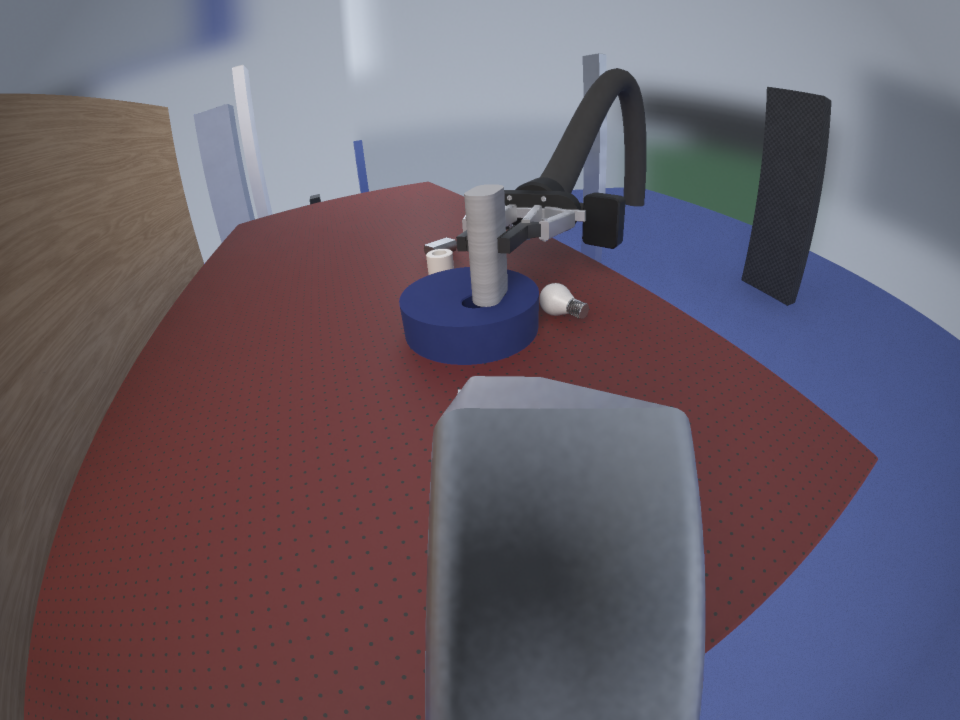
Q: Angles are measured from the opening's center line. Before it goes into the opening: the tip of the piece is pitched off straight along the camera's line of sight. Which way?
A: Away from the lens

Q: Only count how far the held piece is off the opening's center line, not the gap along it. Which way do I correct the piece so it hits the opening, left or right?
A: left

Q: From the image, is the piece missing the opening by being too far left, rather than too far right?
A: No

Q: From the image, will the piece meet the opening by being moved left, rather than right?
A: Yes

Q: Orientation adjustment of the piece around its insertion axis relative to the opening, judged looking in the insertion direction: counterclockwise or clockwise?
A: clockwise
